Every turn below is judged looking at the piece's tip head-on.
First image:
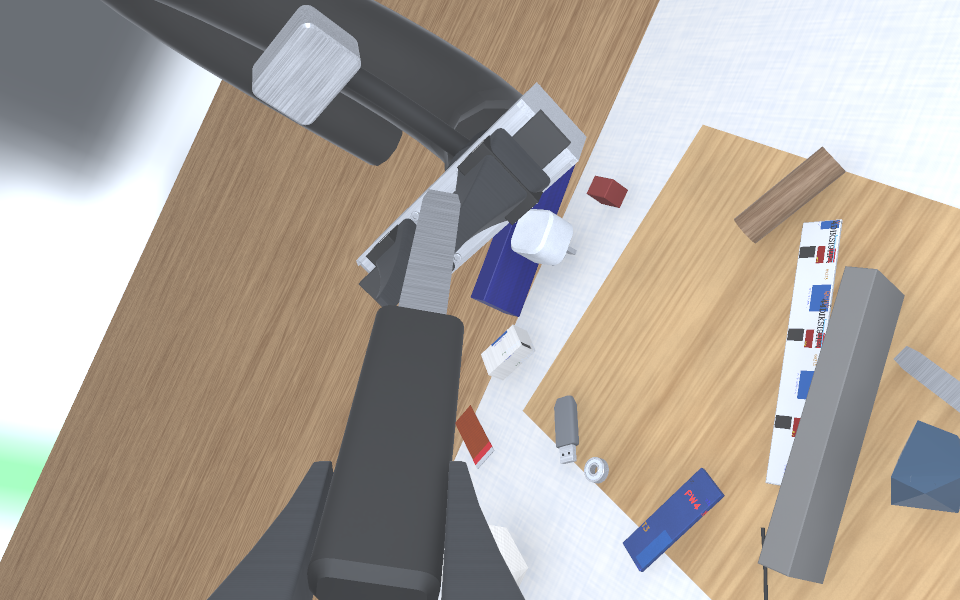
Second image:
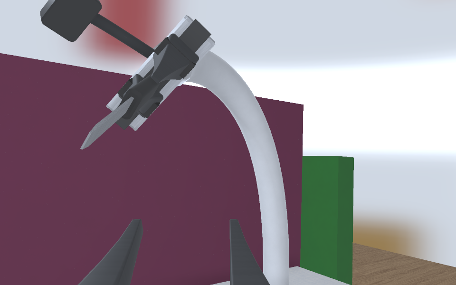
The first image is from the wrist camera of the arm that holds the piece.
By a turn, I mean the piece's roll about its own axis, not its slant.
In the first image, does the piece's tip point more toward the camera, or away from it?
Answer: Away
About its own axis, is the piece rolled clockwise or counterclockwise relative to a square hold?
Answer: Counterclockwise
